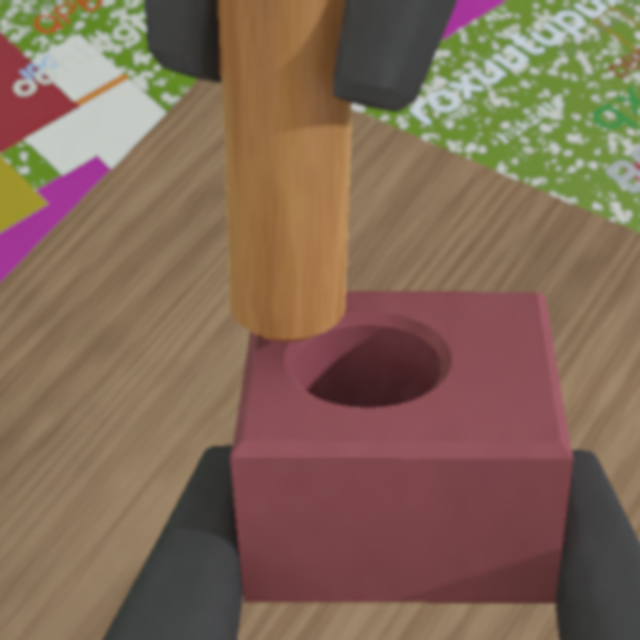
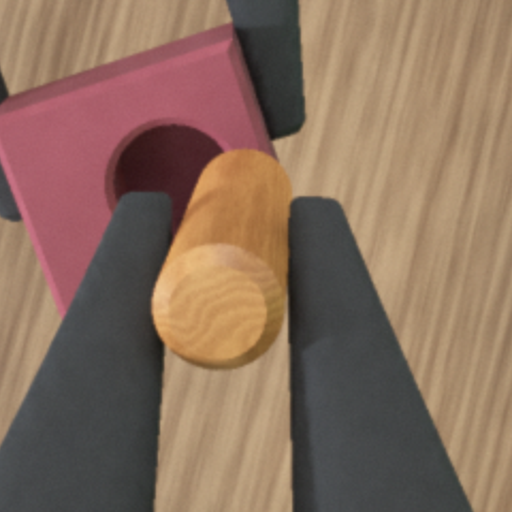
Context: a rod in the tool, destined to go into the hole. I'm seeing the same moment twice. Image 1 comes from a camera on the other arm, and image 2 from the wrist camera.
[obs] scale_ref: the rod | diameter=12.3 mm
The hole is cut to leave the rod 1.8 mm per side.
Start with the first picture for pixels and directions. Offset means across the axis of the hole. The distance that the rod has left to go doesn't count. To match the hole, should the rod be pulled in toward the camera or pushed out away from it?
Pulled in
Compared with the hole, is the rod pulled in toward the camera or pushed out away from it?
Pushed out
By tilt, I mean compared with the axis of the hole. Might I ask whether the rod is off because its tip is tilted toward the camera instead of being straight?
No
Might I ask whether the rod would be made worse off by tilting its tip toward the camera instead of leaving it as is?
No
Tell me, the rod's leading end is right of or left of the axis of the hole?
Left
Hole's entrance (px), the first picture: (368, 357)
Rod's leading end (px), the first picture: (287, 317)
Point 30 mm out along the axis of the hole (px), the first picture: (366, 89)
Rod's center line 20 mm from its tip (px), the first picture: (287, 148)
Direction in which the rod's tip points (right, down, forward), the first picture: [-0.06, 0.74, 0.67]
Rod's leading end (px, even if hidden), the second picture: (245, 193)
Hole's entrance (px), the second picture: (173, 185)
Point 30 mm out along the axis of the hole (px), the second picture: (161, 246)
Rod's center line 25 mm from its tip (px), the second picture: (234, 240)
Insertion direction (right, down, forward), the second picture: [-0.02, -0.26, 0.97]
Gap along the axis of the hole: 2.9 mm
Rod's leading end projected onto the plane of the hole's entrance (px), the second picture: (245, 188)
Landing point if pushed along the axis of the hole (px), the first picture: (288, 339)
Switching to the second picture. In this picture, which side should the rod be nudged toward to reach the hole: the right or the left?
It should be nudged toward the left.
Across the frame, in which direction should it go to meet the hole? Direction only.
left
